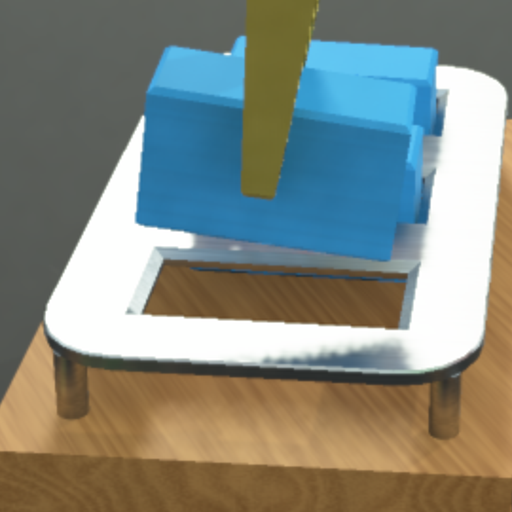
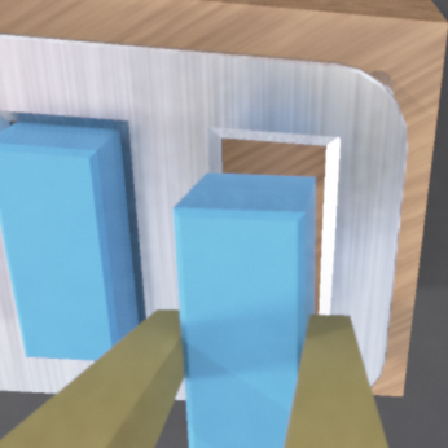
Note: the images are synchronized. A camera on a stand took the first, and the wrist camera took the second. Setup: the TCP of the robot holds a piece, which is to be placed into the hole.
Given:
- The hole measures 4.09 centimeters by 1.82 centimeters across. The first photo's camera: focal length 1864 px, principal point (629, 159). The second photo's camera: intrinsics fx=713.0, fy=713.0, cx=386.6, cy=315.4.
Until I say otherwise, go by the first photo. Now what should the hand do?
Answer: Tilt the piece's back end 7.0° to the left, pivoting on its leading end. Twist it 2.1° clockwise, as seen from its back end. Move the piece 1.3 mm to the right. Then guide it straight in.

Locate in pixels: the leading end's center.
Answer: (269, 221)

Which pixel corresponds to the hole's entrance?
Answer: (278, 286)

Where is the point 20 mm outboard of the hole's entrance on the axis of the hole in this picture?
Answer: (277, 178)

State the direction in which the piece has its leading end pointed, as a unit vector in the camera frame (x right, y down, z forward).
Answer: [-0.20, 0.88, 0.43]

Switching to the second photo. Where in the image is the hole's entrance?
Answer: (272, 253)

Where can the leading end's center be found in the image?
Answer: (264, 290)

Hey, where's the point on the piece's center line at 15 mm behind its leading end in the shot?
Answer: (252, 325)

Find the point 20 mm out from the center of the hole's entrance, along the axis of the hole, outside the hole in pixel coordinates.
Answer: (258, 305)

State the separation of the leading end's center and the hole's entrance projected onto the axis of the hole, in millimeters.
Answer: 12.2

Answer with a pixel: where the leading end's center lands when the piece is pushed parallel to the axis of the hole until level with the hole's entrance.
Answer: (272, 259)

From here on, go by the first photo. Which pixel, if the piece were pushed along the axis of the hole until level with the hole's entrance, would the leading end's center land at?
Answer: (269, 286)

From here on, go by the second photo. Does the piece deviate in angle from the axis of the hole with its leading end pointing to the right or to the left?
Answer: right
